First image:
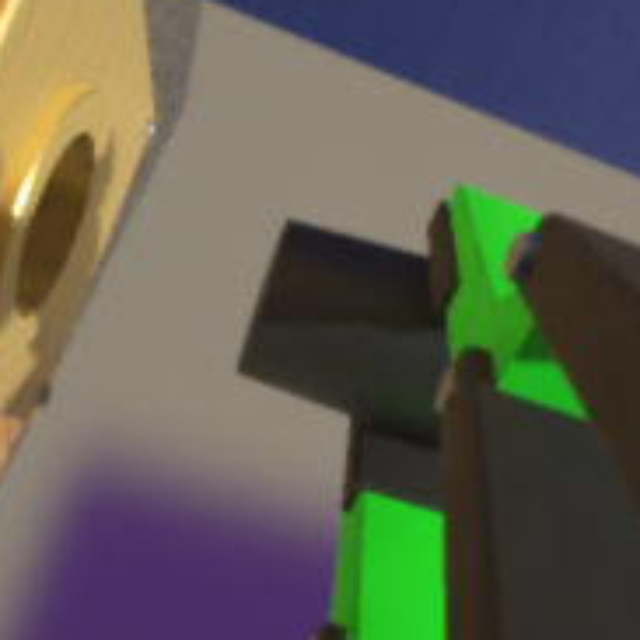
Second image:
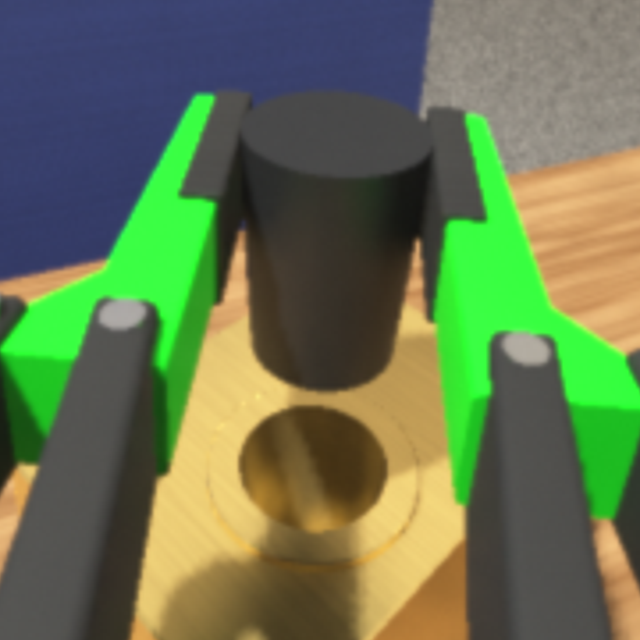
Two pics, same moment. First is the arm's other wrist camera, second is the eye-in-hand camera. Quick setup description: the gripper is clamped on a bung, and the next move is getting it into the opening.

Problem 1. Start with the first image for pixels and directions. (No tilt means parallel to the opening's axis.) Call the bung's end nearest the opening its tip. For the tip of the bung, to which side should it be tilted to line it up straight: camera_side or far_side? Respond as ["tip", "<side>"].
["tip", "far_side"]
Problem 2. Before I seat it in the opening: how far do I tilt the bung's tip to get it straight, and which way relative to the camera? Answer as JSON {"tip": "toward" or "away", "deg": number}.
{"tip": "away", "deg": 2}
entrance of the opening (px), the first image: (57, 225)
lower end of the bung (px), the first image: (261, 295)
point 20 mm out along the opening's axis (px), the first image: (197, 273)
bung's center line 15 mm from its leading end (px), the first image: (356, 326)
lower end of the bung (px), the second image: (322, 339)
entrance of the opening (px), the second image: (313, 462)
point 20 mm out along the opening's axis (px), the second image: (319, 381)
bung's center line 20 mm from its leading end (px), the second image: (329, 240)
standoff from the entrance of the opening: 29.7 mm
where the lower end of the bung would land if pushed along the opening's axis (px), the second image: (313, 463)
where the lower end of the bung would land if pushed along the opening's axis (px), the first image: (57, 226)
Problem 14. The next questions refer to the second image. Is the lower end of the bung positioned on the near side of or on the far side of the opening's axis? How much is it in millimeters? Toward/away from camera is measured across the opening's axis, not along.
0.2 mm to the near side
